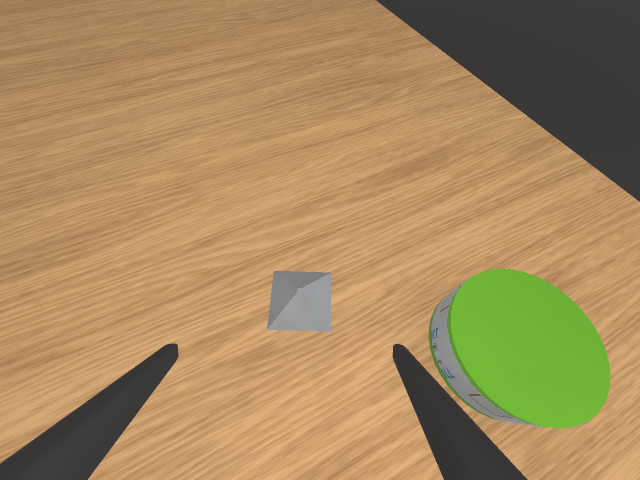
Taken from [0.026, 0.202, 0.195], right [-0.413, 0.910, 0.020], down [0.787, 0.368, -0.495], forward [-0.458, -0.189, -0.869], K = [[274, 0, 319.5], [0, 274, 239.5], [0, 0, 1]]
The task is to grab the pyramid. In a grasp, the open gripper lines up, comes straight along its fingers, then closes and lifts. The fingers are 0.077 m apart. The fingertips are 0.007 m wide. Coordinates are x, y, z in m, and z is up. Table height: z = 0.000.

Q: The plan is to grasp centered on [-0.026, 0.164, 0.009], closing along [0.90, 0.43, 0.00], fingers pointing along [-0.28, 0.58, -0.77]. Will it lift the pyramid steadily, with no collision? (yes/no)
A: no
